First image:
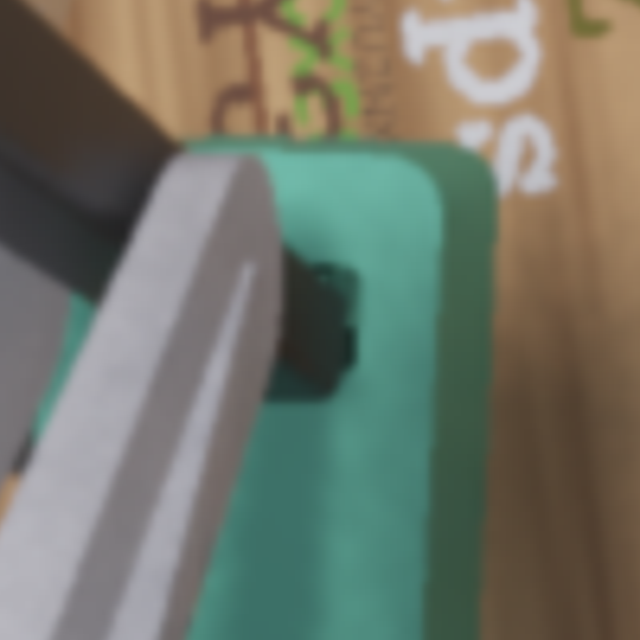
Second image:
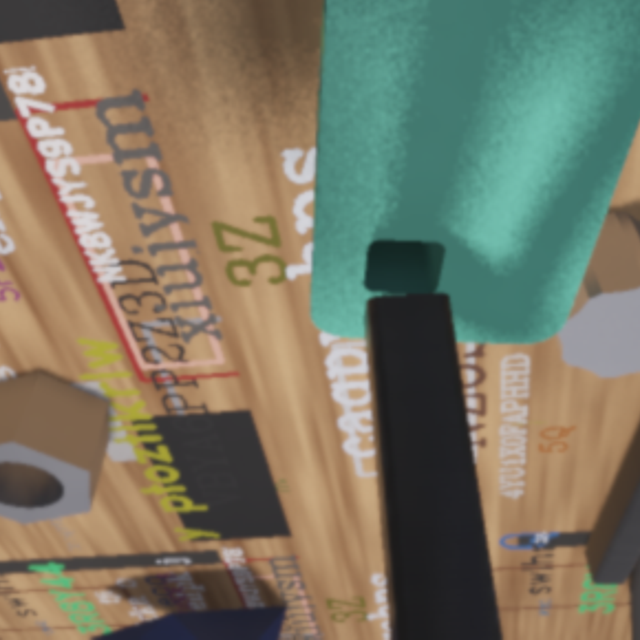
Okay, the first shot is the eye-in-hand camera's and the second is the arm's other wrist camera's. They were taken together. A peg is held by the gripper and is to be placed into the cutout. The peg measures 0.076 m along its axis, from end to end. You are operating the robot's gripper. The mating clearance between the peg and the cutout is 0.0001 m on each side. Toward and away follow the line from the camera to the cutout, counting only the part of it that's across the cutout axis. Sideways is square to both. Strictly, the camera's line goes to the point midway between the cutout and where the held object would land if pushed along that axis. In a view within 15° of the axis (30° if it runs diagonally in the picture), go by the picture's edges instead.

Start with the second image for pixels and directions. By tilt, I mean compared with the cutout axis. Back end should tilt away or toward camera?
toward

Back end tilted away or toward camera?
away

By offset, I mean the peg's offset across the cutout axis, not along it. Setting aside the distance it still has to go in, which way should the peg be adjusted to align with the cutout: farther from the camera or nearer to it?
Farther

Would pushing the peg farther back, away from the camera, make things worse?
No

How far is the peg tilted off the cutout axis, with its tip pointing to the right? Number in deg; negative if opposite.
-0.9

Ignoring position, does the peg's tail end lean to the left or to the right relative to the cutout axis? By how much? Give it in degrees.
right, 0.9°
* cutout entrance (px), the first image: [304, 318]
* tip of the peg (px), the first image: [289, 345]
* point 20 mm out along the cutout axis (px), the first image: [244, 348]
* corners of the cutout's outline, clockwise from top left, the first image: [252, 260], [363, 264], [357, 376], [246, 372]
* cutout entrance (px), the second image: [403, 267]
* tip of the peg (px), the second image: [405, 307]
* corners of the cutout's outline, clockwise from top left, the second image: [368, 238], [447, 242], [436, 294], [362, 291]
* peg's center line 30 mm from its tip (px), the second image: [441, 617]
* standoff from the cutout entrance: 7.5 mm
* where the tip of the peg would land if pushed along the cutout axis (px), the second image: [400, 260]
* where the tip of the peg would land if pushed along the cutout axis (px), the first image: [310, 334]

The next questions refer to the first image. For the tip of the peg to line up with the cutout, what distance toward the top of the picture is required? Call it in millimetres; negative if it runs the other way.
1.5

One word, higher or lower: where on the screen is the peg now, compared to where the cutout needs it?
lower
